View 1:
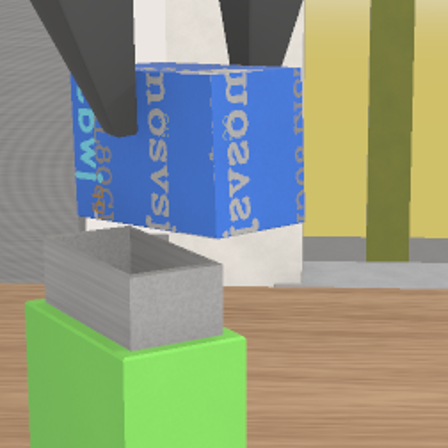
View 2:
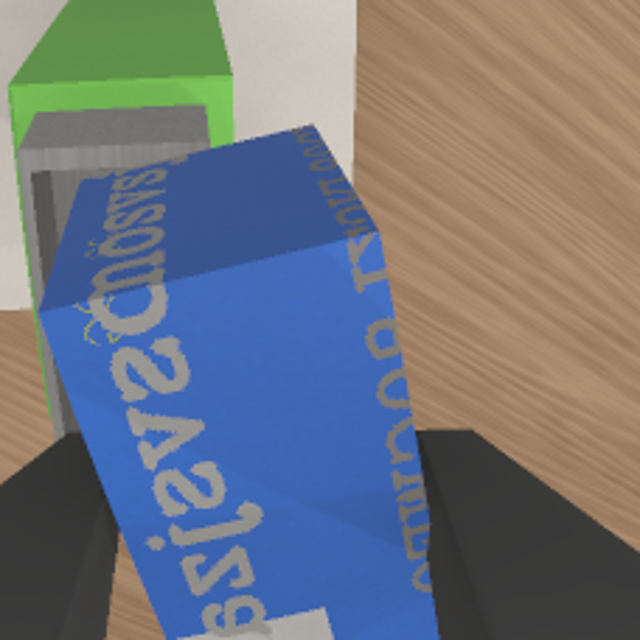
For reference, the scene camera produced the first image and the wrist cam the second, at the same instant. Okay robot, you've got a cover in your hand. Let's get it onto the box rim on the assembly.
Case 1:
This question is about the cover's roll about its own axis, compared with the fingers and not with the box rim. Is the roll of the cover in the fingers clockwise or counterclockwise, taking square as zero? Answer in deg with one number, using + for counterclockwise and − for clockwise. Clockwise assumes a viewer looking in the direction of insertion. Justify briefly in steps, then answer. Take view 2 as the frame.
Across its leading end, its midline runs from (139, 368) to (353, 317)
Square in the fingers, that would run from (135, 348) to (354, 337)
So it's rolled about 12° counterclockwise
=> 12
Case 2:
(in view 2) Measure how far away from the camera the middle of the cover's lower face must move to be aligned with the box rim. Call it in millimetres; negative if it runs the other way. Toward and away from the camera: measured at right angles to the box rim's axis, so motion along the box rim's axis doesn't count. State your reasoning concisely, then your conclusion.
View 2: leading end at (246, 343), box rim at (126, 317)
View 1: leading end at (188, 219), box rim at (129, 249)
Let g be the gap along the axis, d the offset away from view 2's camera, and s the offset to the right in view 2
s ≈ 14.3 mm
In view 2 it looks 1.8 mm out along the axis: 0.49 g + 0.87 d - 0.11 s = 1.8
In view 1 it looks 6.6 mm out along the axis: 0.97 g - 0.21 d + 0.1 s = 6.6
Solving: g = 5.5 mm, d = 0.8 mm
=> -0.8
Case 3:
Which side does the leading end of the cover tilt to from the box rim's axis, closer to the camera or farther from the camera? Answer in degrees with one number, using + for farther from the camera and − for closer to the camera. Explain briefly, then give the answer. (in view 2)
If it were straight, the cover would be seen about 31° from end-on
It's seen about 28° from end-on
Its rear end leans 31 - 28 = 3° closer to the camera, so its leading end points farther from the camera
=> 3
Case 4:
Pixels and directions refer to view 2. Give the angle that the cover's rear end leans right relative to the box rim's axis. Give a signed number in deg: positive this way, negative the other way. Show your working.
Leading end at (246, 343)
30 mm back along its center line: (271, 495)
If it were straight, that would be at (271, 510)
The difference has a component of 0.2 px left
At about 11.13 px/mm, that's 0.2 / 11.13 = 0.0 mm
Its rear end leans asin(0.0 / 30) = 0° that way
=> 0
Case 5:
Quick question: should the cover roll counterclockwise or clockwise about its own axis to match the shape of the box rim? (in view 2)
Clockwise
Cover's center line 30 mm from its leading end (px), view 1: (183, 86)
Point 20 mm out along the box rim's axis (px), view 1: (127, 160)
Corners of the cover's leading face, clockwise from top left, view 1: (77, 216), (165, 202), (305, 222), (216, 239)
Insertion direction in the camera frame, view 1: [-0.02, 0.97, 0.22]
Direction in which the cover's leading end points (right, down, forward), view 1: [0.02, 0.98, 0.18]
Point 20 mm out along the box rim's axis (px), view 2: (118, 410)
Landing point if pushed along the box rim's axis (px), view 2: (242, 320)
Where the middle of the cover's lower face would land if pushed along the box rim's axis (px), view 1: (189, 243)
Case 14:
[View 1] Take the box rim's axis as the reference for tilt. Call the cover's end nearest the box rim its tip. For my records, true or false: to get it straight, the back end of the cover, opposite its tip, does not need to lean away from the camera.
True
